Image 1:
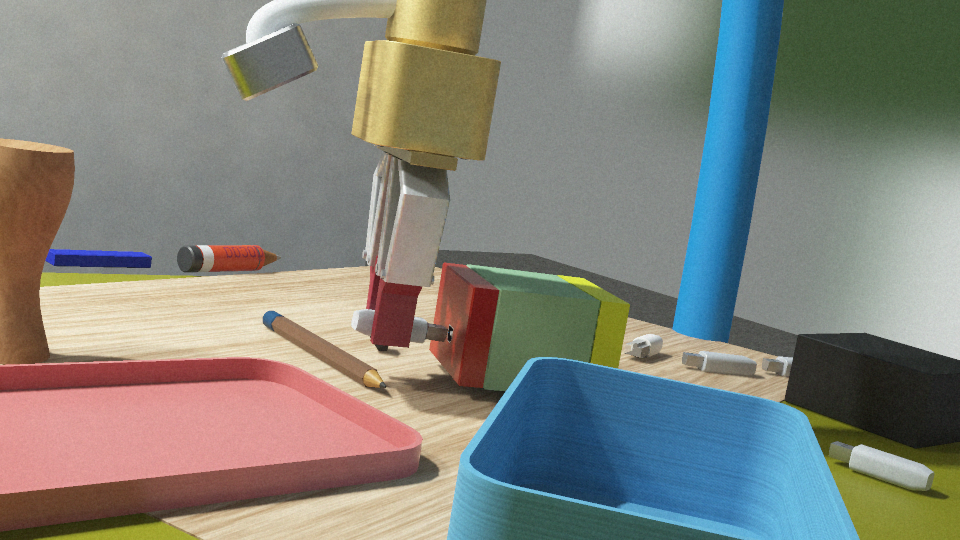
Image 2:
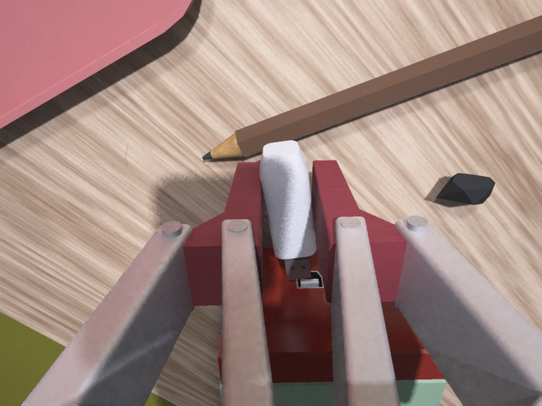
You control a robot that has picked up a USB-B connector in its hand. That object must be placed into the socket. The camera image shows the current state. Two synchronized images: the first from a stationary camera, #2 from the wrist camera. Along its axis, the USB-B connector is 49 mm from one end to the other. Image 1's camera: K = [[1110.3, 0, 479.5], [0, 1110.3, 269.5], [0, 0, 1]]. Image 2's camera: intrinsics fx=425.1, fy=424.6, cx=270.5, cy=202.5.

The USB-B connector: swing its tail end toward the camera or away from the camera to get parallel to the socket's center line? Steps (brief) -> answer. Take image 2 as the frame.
If it were straight, the USB-B connector would be seen about 48° from end-on
It's seen about 44° from end-on
Its tail end leans 48 - 44 = 4° toward the camera, so its tip points away from the camera
=> away

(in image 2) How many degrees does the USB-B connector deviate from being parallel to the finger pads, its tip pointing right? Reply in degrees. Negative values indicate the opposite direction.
7

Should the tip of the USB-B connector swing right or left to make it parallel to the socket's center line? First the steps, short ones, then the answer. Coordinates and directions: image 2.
Tip at (298, 271)
30 mm back along its center line: (288, 203)
If it were straight, that would be at (300, 198)
The difference has a component of 11.3 px left
At about 3.26 px/mm, that's 11.3 / 3.26 = 3.5 mm
Its tail end leans asin(3.5 / 30) = 7° that way, so its tip points right
=> left

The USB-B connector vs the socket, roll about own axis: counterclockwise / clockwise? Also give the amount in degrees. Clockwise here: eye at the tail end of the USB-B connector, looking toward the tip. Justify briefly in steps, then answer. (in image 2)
Across its tip, its midline runs from (287, 272) to (310, 270)
Matched to the socket, that would run from (287, 272) to (310, 270)
So it's rolled about 0°
=> 0°

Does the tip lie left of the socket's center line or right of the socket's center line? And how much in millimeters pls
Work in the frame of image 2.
3.8 mm left

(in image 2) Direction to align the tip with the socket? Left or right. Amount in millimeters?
3.8 mm right
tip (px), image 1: (444, 334)
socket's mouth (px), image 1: (450, 334)
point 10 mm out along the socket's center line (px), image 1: (431, 332)
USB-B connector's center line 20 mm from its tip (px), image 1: (408, 328)
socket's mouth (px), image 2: (309, 279)
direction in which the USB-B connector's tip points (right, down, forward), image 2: [0.14, 0.79, 0.59]
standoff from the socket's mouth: 4.3 mm
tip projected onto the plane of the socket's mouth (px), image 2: (298, 280)
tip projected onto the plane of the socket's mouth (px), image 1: (452, 334)
